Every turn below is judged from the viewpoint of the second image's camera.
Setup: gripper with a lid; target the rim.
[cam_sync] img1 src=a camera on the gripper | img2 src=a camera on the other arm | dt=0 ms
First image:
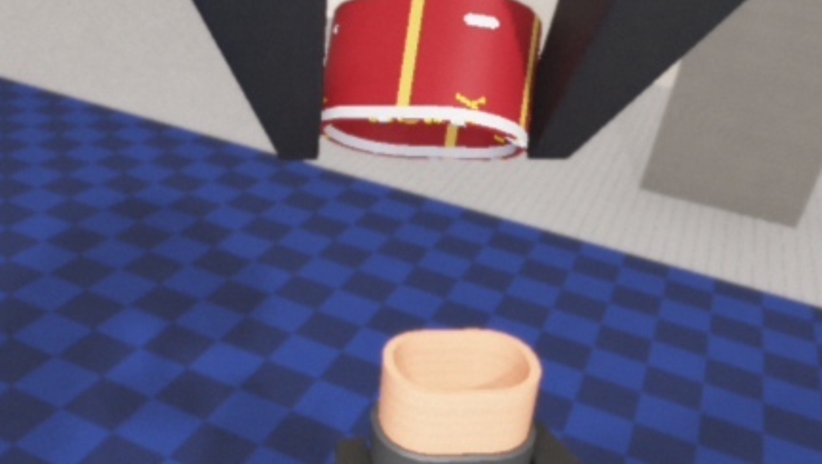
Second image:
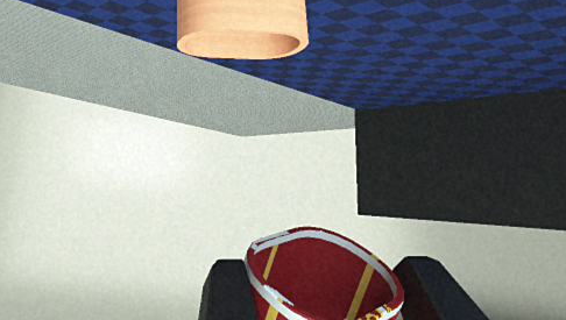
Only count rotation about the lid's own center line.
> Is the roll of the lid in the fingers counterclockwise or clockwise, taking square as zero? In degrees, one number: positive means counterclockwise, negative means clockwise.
+29
